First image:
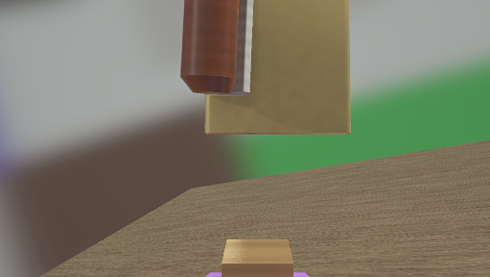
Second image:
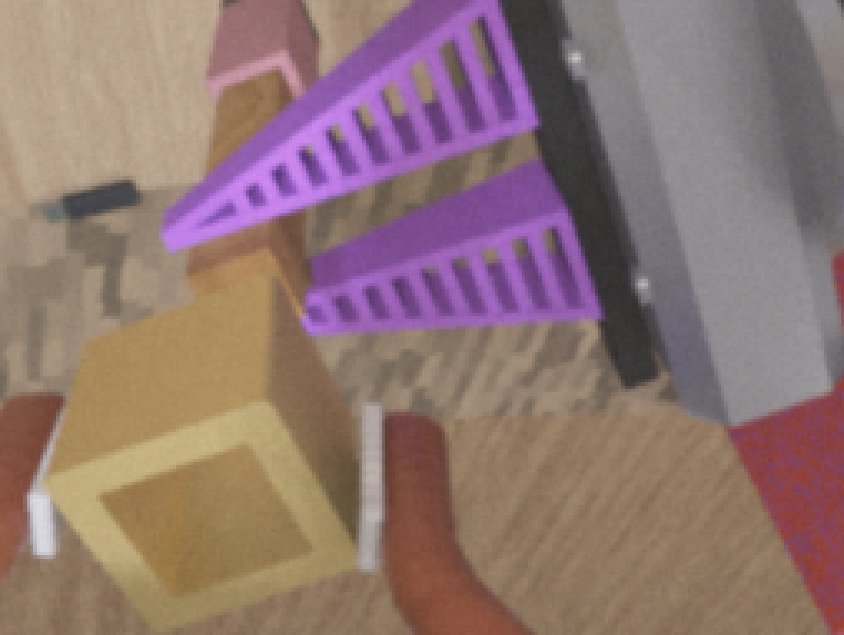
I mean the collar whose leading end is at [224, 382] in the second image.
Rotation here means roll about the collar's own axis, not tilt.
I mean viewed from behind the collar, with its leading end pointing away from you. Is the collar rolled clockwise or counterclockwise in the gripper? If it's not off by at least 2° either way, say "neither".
counterclockwise
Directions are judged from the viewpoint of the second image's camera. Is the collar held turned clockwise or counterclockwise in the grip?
counterclockwise
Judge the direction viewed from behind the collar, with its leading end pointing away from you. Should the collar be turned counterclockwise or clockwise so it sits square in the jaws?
clockwise
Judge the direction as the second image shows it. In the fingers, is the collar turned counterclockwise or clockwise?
counterclockwise
